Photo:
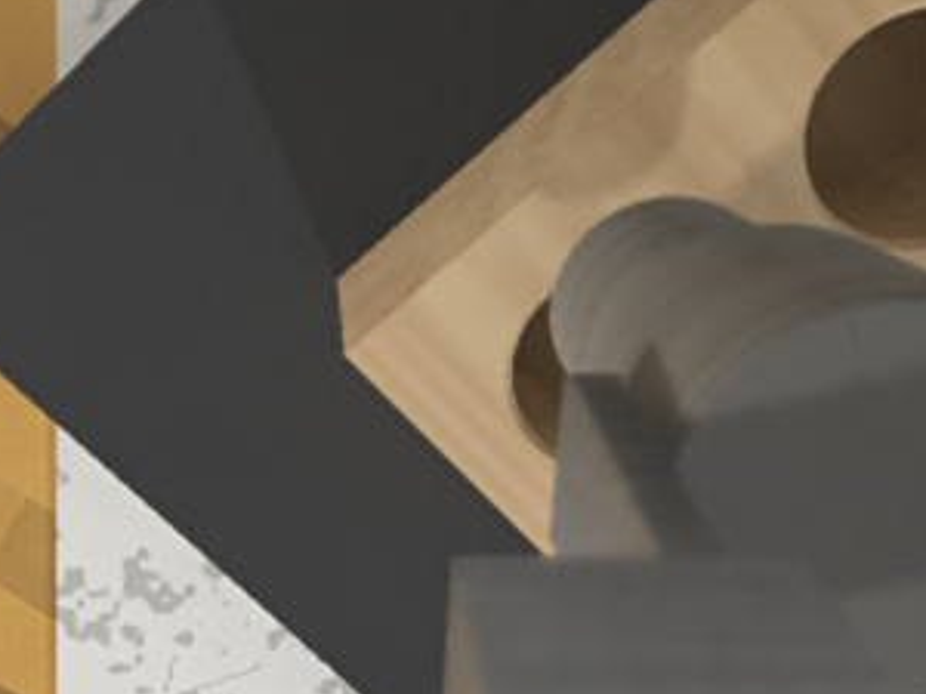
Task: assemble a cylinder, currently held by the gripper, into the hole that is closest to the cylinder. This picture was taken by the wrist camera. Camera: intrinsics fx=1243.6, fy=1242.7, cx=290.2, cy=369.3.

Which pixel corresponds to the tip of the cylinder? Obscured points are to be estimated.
[659, 304]
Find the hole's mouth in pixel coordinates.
[622, 370]
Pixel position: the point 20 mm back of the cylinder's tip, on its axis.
[725, 365]
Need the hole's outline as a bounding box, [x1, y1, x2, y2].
[513, 266, 733, 467]
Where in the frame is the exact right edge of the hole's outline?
[732, 370]
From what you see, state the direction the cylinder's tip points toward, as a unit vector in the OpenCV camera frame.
[0.02, -0.29, 0.96]
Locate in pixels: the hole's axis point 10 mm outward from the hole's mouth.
[647, 410]
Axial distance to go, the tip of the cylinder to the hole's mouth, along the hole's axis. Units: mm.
7.6 mm
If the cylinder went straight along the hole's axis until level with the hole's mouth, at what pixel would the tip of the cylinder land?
[639, 279]
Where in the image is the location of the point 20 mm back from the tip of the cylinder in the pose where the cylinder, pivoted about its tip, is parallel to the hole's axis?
[726, 388]
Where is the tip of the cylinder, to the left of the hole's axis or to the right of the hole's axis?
right
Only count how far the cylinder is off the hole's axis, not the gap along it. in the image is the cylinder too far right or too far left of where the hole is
too far right
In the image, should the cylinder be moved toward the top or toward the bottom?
Bottom
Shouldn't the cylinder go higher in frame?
No
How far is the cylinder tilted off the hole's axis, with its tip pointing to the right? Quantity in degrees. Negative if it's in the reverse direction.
1.0
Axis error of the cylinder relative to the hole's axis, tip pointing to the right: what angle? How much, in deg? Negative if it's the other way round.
1.0
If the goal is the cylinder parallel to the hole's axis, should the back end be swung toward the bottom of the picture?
yes
